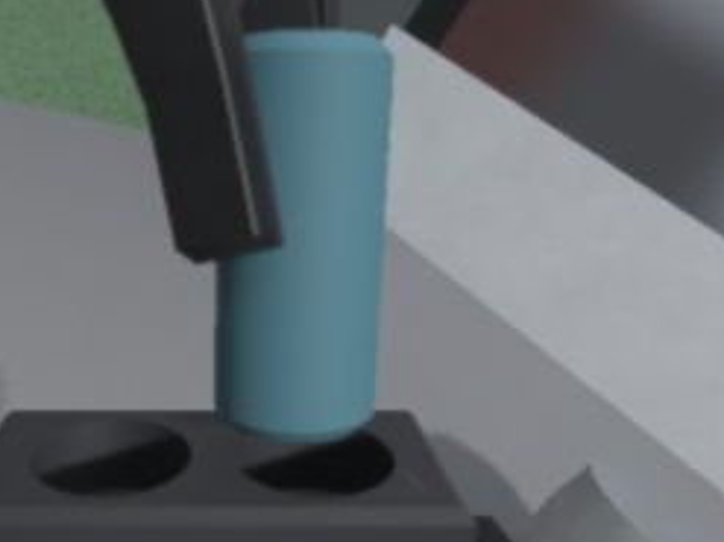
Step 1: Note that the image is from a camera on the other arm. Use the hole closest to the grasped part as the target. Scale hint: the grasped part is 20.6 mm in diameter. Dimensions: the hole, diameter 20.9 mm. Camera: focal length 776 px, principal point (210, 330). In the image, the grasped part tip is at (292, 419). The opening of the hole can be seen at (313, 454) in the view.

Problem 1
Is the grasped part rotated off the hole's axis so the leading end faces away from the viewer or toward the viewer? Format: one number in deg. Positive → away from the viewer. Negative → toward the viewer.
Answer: -6

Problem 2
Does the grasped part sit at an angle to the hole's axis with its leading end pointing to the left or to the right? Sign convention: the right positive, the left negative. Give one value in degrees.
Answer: 0

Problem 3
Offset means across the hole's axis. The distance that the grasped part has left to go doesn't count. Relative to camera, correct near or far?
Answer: Near

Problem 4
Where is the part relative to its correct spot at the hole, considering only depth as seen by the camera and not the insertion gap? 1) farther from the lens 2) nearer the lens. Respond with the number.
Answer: 1
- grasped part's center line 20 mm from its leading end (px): (297, 267)
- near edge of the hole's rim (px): (312, 497)
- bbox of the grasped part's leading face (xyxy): [229, 399, 356, 442]
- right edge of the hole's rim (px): (395, 459)
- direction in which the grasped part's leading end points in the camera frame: [-0.01, 0.97, 0.23]
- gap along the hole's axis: 4 mm
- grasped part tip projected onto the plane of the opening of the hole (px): (291, 446)
